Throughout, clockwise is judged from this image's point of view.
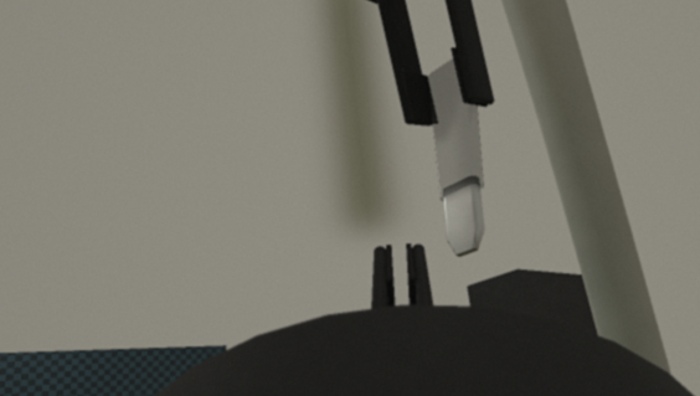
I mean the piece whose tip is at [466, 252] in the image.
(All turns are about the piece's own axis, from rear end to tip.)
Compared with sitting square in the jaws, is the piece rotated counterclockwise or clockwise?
Counterclockwise
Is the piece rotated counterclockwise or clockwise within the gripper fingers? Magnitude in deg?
9.3° counterclockwise
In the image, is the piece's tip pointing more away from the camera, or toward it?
Toward
